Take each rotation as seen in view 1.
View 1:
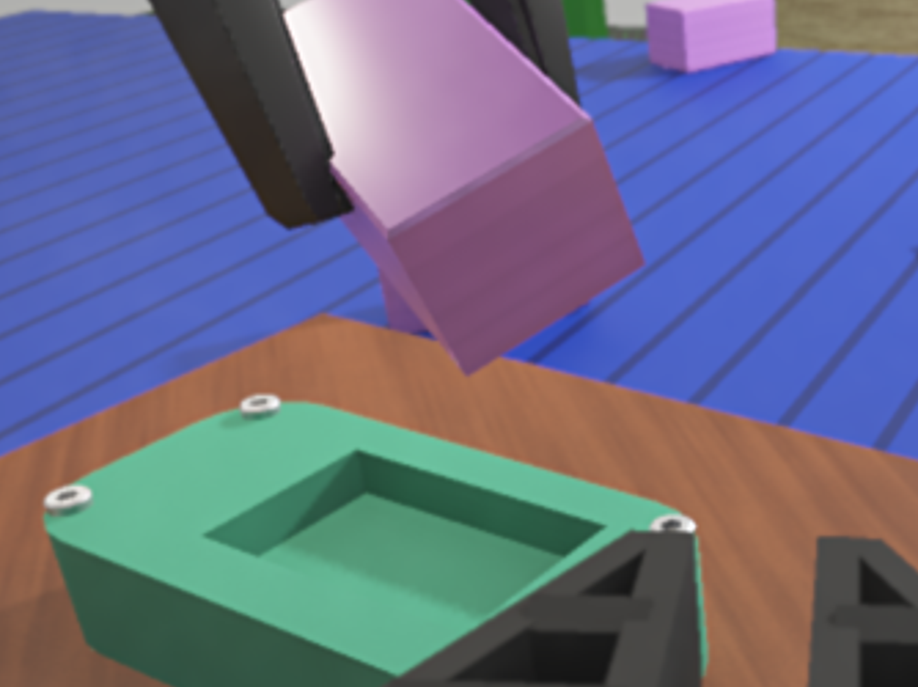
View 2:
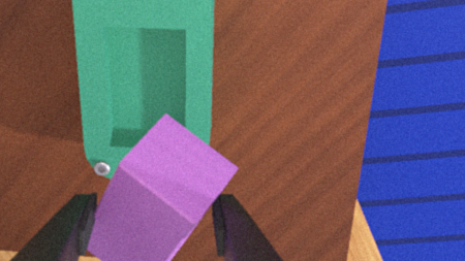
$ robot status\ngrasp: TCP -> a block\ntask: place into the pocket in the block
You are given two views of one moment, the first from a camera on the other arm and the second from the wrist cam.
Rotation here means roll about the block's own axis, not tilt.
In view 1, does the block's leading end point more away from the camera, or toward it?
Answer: Away

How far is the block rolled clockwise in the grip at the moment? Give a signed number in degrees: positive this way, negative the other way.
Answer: 22.2

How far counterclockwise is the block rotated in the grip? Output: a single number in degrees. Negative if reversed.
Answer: -22.2
